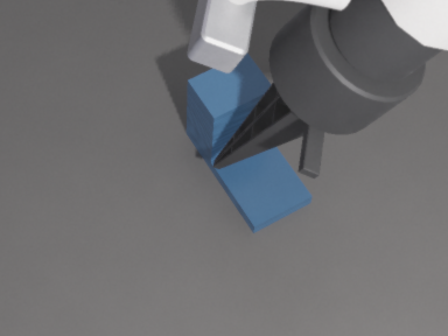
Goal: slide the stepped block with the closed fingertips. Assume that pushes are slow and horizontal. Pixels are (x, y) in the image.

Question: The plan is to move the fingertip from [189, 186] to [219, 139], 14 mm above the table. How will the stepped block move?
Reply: It slides, and turns clockwise by about 15° (seen from above).
